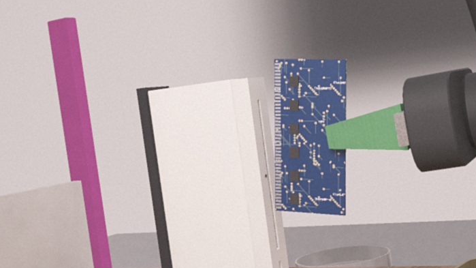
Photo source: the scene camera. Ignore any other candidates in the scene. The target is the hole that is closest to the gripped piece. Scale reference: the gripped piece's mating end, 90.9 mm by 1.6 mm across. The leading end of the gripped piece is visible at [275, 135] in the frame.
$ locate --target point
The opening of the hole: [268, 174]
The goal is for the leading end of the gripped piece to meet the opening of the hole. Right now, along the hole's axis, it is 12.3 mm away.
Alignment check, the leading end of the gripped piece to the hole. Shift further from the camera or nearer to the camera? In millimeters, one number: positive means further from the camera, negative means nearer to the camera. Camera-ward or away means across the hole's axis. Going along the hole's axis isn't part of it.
12
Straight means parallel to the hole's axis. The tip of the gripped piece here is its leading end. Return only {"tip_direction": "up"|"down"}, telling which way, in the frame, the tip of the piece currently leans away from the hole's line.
{"tip_direction": "up"}
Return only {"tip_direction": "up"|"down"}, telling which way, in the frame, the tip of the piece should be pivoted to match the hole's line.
{"tip_direction": "down"}
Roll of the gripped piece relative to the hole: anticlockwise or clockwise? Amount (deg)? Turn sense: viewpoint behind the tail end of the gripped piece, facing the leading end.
anticlockwise, 1°
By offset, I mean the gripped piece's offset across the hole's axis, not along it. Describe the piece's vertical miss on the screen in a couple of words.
Too far up
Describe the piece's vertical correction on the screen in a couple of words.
Move it down
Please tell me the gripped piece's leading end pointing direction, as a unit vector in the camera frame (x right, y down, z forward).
[-0.93, -0.05, 0.35]
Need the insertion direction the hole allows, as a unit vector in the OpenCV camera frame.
[-0.93, 0.09, 0.36]
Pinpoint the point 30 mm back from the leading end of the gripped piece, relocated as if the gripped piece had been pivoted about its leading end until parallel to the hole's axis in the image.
[321, 130]
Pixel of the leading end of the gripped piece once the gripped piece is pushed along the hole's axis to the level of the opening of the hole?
[256, 137]
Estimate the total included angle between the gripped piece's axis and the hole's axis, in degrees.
8°
